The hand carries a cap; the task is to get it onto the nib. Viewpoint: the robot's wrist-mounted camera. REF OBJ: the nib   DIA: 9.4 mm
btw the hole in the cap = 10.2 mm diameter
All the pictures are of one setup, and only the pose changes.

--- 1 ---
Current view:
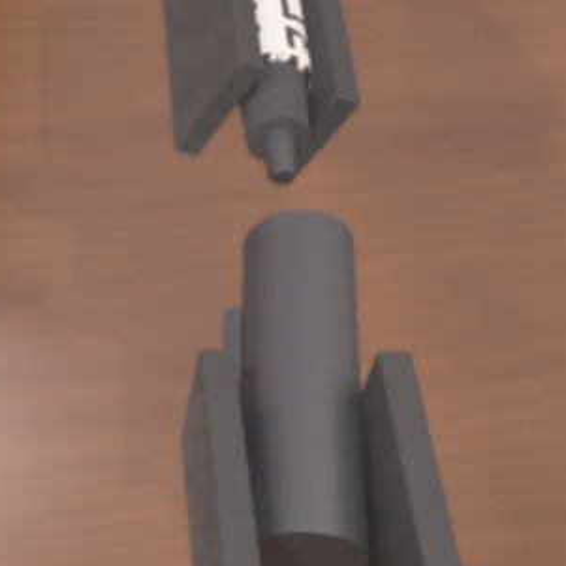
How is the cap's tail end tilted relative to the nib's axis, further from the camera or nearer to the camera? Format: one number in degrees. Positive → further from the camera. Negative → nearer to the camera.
-2
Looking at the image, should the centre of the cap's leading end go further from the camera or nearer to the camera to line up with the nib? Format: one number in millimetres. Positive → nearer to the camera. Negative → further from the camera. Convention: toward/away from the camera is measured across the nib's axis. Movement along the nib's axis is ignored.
2
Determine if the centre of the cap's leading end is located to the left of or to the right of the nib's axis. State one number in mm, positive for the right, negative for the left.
1
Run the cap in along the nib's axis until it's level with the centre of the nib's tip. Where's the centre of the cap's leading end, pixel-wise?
(289, 187)
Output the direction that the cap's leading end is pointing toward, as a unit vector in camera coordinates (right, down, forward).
[0.10, -0.85, 0.52]
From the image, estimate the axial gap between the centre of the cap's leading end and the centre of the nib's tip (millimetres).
10 mm

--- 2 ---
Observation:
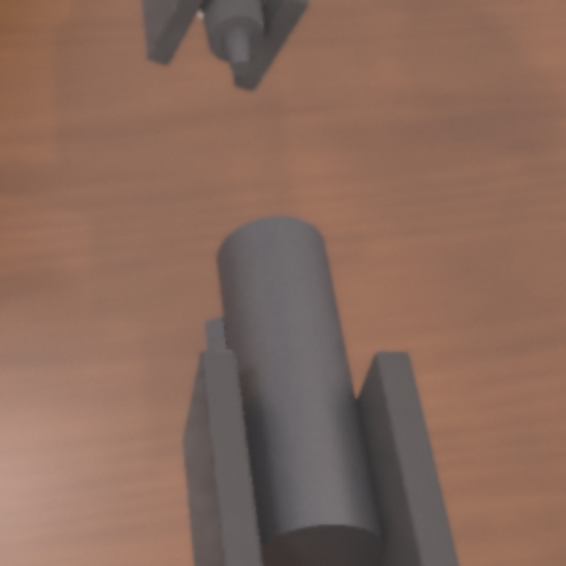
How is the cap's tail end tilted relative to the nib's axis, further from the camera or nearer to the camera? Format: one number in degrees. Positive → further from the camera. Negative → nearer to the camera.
0
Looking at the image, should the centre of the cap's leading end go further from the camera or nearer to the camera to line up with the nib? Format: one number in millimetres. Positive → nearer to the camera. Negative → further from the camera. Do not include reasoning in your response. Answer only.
0
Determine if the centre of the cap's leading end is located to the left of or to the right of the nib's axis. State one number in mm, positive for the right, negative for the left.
0
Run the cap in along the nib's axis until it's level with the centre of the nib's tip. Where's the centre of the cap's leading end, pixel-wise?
(240, 68)
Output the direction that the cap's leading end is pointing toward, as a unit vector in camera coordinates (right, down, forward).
[0.00, -0.82, 0.58]
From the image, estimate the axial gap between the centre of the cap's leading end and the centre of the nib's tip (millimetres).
38 mm

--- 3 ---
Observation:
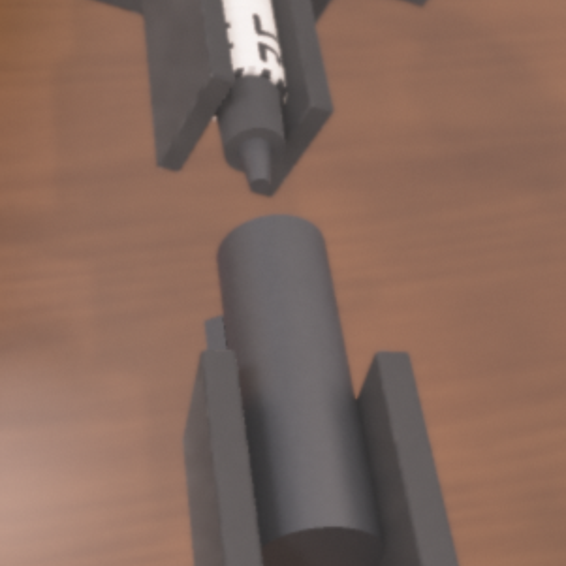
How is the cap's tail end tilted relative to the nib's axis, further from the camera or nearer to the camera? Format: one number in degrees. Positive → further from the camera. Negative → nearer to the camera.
0
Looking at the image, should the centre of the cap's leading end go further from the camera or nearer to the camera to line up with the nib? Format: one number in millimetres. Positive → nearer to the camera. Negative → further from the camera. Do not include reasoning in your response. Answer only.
0
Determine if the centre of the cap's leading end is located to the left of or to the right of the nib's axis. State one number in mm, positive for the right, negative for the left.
0
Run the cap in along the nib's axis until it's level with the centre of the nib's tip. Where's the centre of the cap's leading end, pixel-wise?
(260, 185)
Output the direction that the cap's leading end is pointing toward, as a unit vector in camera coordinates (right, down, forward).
[-0.01, -0.82, 0.57]
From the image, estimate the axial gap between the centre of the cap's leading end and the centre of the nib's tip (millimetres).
12 mm

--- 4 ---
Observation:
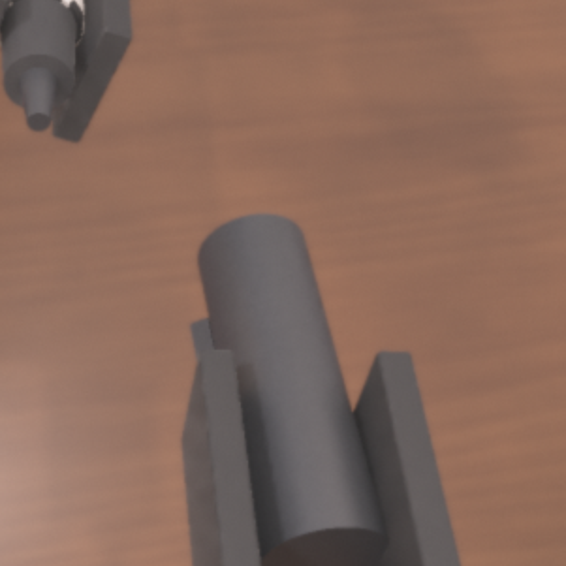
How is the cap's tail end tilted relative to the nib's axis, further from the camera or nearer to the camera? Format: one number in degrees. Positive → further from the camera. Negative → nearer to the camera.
1
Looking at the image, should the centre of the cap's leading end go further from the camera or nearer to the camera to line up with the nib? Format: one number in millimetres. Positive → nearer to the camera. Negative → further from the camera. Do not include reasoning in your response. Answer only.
24
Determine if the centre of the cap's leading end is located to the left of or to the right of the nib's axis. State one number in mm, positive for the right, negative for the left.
24
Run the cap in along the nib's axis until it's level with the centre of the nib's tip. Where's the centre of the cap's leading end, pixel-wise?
(249, 246)
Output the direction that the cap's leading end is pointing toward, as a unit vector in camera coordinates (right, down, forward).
[-0.08, -0.83, 0.56]
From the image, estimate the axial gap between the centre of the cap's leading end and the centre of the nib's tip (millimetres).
1 mm
